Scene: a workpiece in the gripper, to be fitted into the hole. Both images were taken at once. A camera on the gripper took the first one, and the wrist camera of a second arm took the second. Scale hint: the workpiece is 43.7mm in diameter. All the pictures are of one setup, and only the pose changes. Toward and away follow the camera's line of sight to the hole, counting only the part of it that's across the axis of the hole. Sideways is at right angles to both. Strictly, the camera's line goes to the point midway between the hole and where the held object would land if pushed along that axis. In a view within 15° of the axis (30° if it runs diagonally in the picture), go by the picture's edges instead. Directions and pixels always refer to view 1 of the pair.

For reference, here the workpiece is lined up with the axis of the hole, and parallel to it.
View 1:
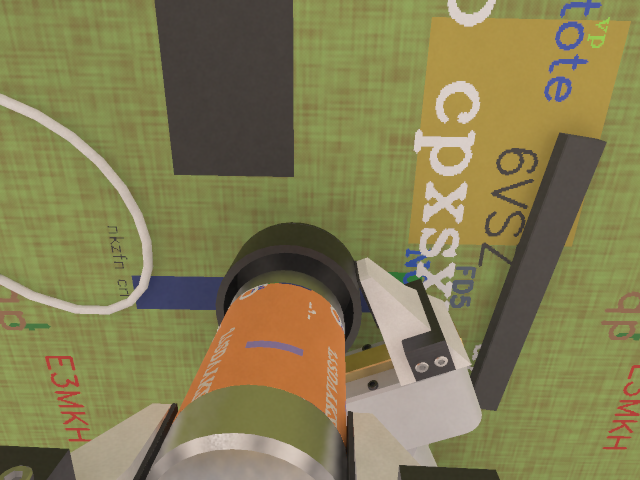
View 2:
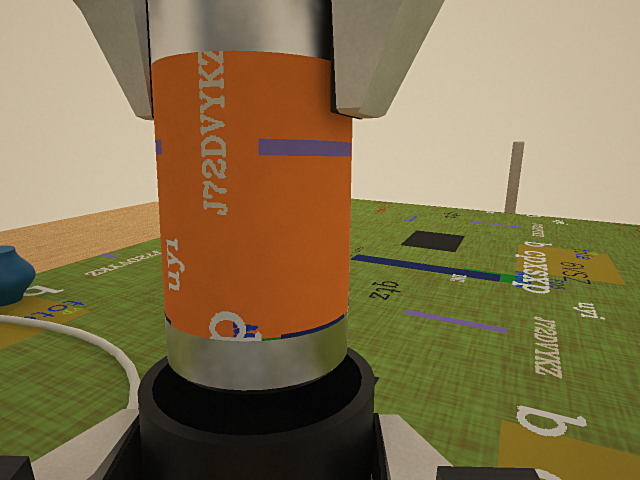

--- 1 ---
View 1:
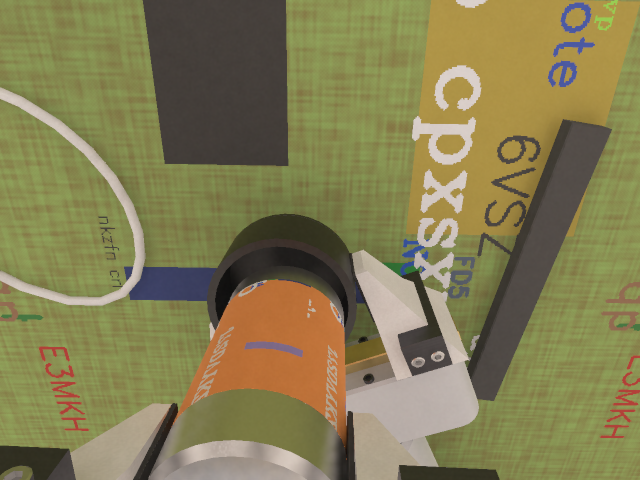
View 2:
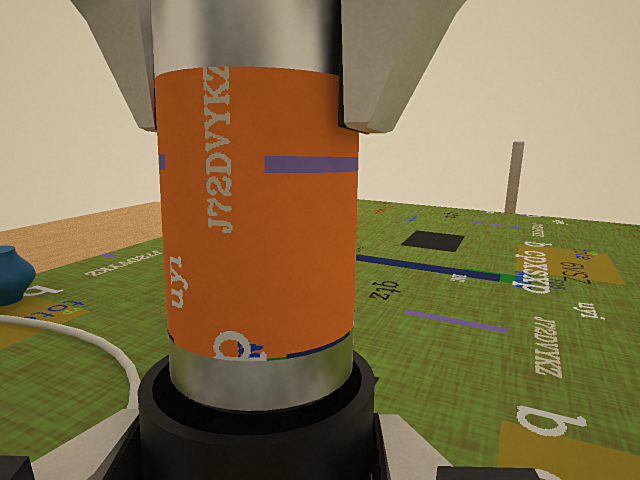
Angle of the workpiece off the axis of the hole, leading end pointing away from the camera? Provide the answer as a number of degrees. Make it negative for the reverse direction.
0
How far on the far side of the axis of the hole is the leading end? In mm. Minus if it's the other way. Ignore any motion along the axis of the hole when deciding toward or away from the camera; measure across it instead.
1.2
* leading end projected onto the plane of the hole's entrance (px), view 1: (287, 312)

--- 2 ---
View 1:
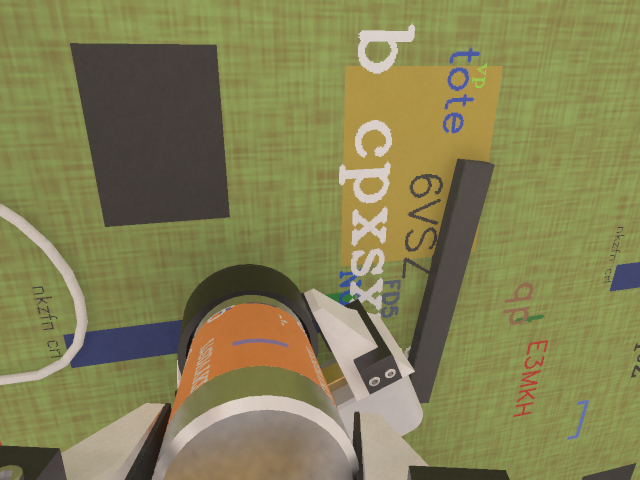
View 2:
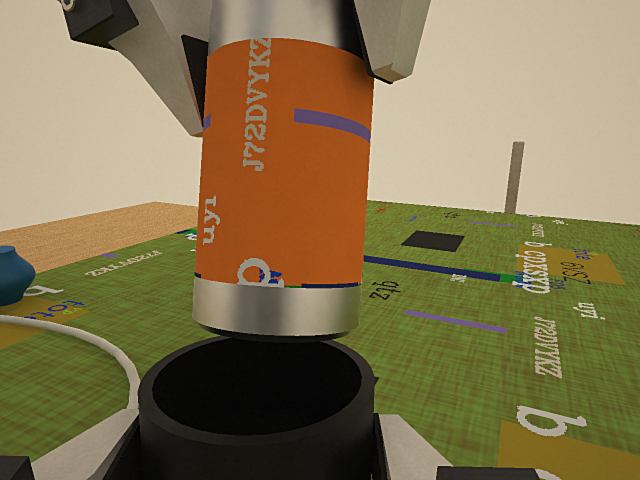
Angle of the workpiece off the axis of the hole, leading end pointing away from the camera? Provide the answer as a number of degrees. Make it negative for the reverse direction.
11
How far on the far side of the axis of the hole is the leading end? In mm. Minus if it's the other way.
-8.7
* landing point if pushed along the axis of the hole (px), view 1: (248, 335)

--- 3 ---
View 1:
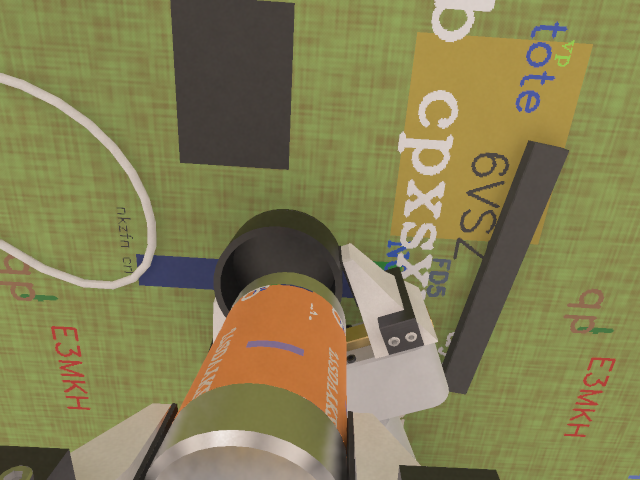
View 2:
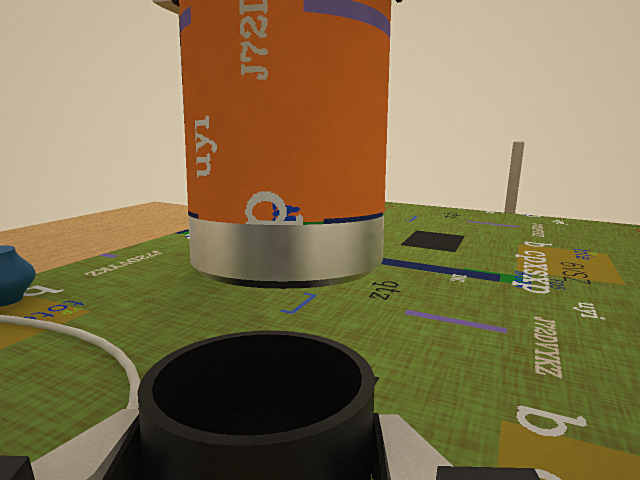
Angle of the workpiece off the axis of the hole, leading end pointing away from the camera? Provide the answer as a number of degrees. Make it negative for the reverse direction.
0
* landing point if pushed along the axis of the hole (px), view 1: (295, 290)

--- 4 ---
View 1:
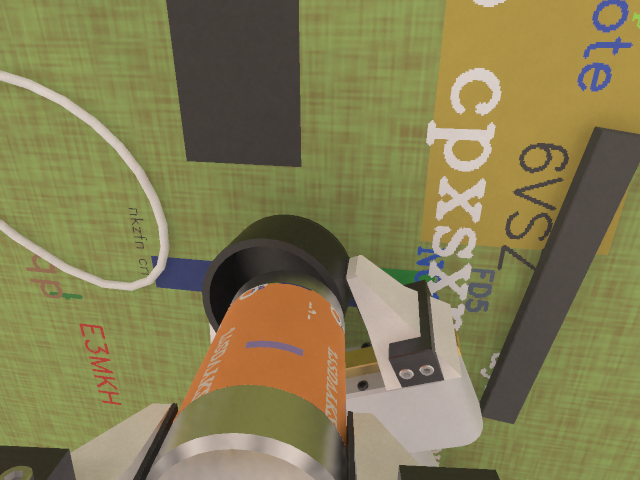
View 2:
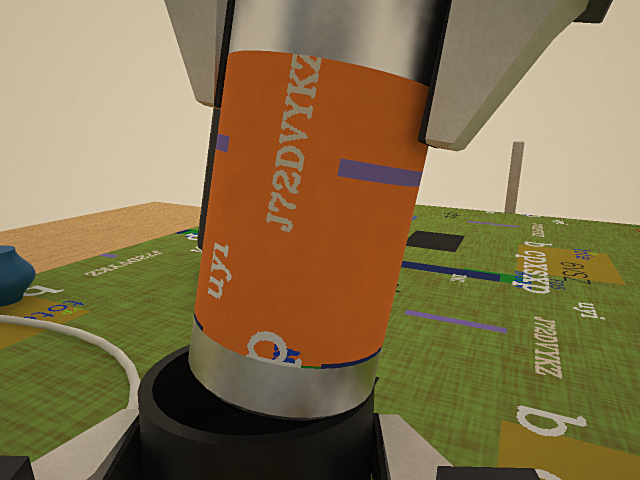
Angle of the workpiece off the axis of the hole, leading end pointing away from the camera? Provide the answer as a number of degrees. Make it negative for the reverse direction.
7
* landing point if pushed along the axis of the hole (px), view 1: (289, 315)
